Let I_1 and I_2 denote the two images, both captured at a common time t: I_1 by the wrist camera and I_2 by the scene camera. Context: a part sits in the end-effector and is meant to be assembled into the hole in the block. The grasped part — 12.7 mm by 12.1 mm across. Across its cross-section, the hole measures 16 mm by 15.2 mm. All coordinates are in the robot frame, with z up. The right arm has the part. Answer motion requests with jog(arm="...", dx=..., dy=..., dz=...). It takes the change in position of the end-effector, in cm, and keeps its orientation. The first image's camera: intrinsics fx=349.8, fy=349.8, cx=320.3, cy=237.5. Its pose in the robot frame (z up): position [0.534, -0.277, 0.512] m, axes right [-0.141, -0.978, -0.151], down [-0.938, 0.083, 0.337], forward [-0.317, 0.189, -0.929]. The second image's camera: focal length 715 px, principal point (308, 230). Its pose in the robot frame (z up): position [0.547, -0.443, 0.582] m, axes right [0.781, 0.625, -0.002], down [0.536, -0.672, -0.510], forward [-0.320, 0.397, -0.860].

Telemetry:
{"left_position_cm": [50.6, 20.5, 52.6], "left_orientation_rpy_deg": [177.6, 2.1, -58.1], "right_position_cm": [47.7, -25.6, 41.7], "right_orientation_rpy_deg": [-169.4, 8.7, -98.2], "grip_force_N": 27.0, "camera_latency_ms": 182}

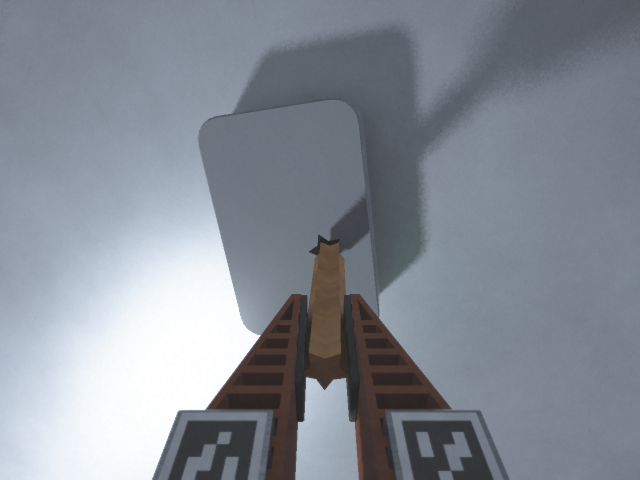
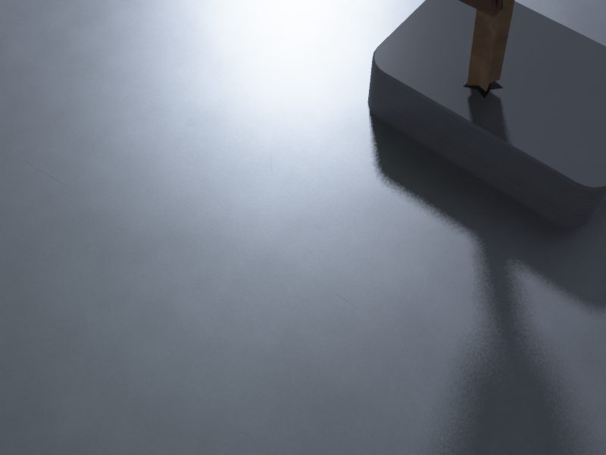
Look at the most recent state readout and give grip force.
27.0 N

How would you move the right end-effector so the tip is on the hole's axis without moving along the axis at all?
jog(arm="right", dx=0.0, dy=0.2, dz=0.0)

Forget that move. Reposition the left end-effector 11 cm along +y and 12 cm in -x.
jog(arm="left", dx=-12.0, dy=11.0, dz=0.0)
